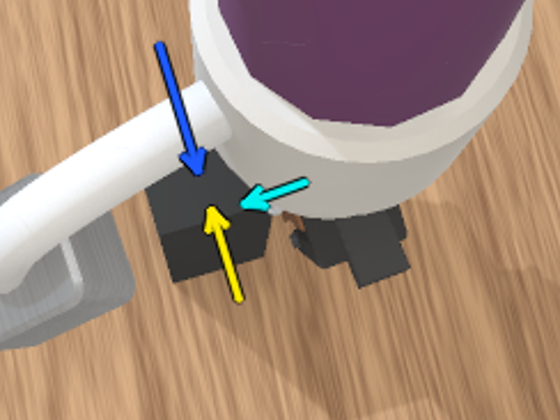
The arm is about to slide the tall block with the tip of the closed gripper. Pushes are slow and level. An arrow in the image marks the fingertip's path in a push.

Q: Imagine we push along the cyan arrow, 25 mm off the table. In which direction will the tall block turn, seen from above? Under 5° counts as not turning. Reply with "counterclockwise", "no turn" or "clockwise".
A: no turn
